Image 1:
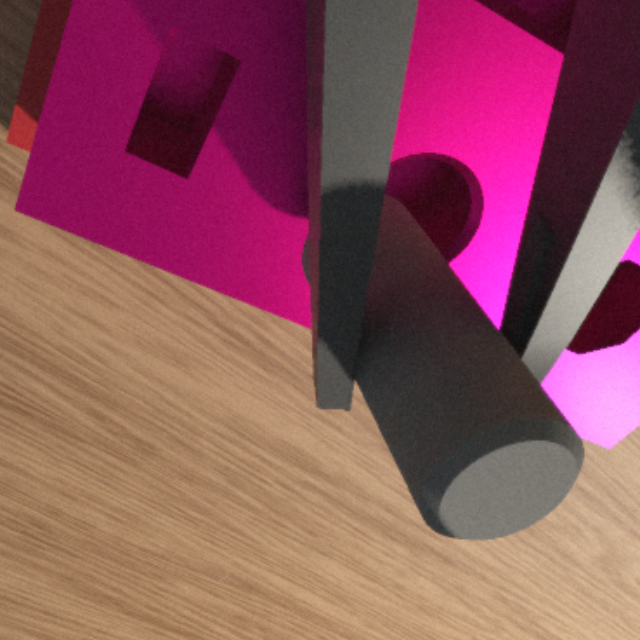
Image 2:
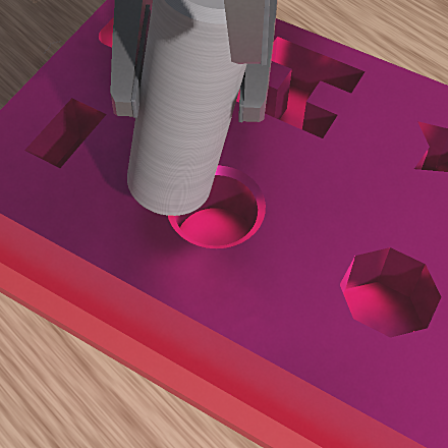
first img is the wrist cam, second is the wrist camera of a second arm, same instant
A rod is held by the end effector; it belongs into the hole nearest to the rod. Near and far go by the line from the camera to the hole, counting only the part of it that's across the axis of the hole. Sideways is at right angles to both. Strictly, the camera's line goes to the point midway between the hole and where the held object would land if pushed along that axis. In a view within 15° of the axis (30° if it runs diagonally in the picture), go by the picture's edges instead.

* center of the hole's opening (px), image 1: [414, 219]
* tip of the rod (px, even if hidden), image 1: [355, 245]
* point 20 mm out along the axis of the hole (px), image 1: [432, 276]
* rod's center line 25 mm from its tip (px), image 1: [397, 314]
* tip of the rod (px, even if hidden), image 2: [168, 185]
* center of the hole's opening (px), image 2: [215, 205]
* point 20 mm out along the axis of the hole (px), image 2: [216, 162]
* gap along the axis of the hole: 9 mm
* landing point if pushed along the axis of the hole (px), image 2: [169, 203]
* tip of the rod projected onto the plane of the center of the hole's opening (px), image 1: [350, 221]
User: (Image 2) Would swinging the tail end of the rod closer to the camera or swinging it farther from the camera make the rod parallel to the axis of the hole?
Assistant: closer
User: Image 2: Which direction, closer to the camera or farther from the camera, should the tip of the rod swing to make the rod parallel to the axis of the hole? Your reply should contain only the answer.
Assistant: farther
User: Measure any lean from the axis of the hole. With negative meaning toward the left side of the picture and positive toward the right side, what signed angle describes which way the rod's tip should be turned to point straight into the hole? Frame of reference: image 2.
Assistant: +10°
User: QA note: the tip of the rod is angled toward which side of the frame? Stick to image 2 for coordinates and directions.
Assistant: Left
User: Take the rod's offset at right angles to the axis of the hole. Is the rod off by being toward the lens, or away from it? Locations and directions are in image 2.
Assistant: Away from the lens, 1 mm.
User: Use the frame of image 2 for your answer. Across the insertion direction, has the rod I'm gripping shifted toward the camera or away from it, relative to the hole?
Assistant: It has shifted away from the camera.
